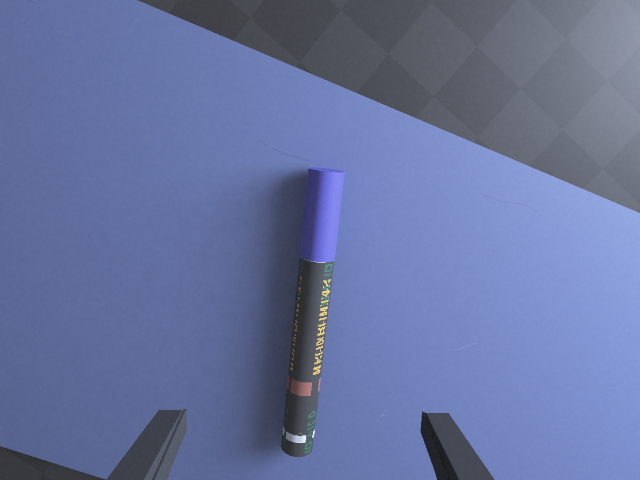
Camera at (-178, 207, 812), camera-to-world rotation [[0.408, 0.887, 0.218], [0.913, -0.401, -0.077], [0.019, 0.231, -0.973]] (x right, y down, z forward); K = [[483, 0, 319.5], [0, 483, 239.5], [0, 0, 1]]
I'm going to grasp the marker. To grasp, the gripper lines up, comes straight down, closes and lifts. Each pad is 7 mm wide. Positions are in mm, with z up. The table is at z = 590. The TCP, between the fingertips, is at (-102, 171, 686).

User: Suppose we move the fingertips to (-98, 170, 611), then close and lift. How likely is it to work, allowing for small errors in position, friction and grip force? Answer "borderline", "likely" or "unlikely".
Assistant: unlikely

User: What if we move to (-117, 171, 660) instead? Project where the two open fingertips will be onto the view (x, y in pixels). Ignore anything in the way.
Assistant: (184, 336) and (387, 339)

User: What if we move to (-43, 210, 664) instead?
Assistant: (377, 474) and (568, 476)

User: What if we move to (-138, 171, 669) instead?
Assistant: (145, 292) and (367, 296)

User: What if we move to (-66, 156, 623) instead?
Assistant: (229, 412) and (386, 414)
